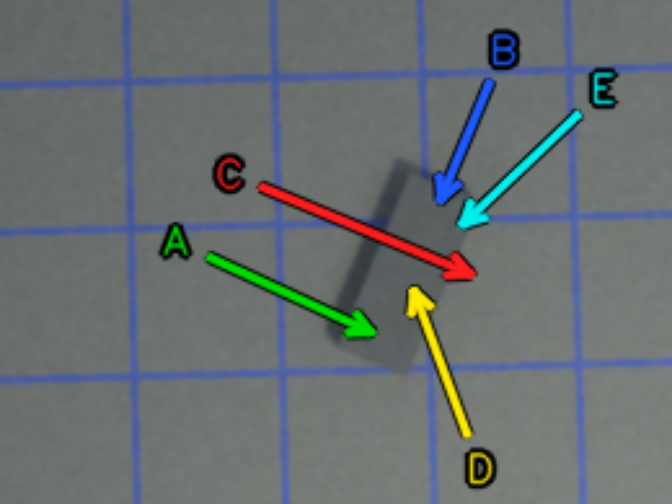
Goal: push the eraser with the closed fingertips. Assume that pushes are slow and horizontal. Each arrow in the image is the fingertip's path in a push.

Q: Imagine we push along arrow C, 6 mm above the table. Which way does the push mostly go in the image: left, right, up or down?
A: right

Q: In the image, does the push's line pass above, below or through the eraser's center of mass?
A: Above it

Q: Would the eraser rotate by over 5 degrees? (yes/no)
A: yes
